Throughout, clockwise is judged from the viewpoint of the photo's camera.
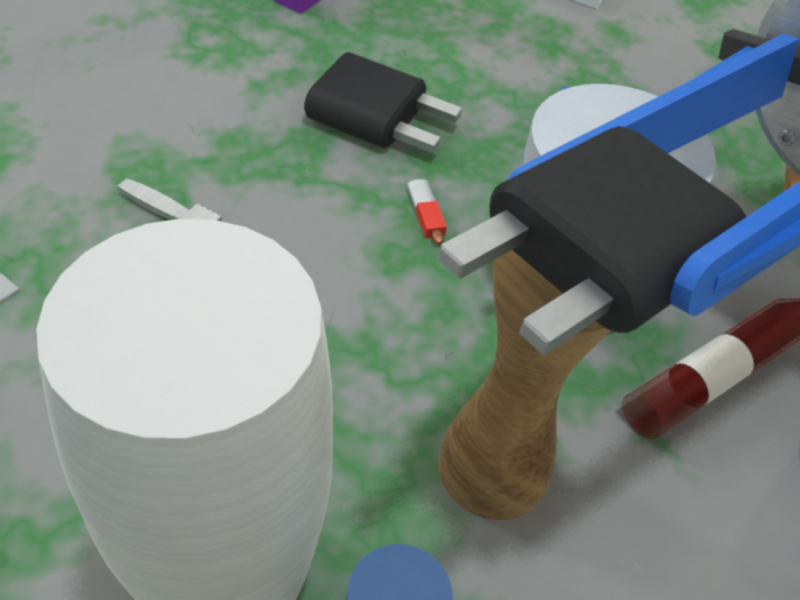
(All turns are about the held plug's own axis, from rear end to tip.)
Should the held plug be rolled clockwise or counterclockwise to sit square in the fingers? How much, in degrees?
Counterclockwise, 13°
